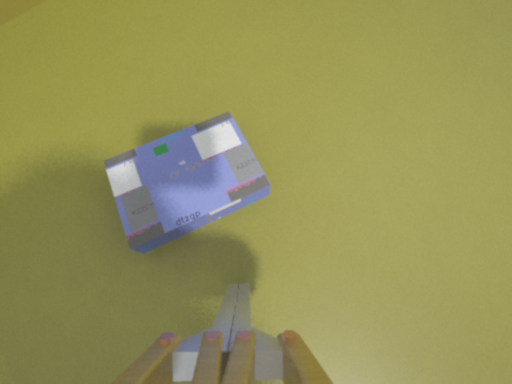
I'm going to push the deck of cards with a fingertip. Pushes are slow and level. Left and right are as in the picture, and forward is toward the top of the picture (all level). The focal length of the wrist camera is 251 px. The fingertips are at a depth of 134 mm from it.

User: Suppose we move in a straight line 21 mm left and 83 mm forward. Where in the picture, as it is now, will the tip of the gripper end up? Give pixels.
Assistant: (210, 156)

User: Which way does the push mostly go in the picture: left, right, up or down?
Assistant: up

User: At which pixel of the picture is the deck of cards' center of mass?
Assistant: (188, 178)

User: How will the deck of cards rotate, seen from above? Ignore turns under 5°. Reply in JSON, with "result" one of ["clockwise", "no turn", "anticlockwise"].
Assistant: {"result": "anticlockwise"}
